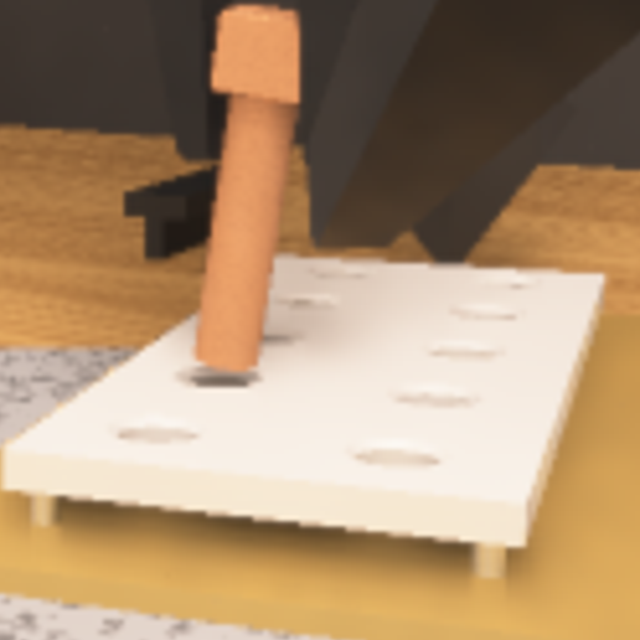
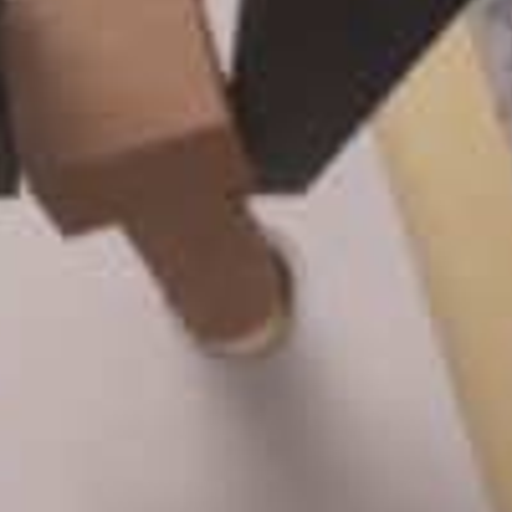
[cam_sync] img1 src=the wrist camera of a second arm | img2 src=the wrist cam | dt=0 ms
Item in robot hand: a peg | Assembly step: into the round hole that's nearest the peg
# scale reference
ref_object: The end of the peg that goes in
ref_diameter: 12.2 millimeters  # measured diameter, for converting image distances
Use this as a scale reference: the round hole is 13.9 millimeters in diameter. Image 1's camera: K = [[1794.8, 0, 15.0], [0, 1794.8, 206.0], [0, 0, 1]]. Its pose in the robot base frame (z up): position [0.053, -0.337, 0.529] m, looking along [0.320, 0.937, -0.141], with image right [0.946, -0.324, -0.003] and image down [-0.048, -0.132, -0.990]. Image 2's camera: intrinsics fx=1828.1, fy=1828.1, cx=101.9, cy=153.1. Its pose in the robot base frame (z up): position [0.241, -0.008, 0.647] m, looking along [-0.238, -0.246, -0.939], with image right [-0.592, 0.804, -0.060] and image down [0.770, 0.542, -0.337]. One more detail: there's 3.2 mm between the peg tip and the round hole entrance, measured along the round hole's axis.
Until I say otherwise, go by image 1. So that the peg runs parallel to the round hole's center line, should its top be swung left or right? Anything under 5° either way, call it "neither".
left

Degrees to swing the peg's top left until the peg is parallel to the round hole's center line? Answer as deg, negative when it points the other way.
+7.3

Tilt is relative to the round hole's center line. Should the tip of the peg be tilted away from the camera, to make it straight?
No

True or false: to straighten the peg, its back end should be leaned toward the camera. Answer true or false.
false
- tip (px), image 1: (225, 359)
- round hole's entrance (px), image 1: (217, 376)
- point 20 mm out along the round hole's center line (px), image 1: (219, 272)
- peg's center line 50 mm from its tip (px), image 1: (264, 98)
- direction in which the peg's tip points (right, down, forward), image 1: [-0.12, 0.97, 0.22]
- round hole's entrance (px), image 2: (235, 288)
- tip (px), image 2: (225, 288)
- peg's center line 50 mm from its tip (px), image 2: (140, 130)
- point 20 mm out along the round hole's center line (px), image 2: (237, 235)
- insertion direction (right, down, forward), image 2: [0.06, 0.34, 0.94]
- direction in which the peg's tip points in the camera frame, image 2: [0.21, 0.33, 0.92]
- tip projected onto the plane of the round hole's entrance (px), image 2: (225, 295)
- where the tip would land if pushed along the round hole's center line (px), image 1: (225, 376)
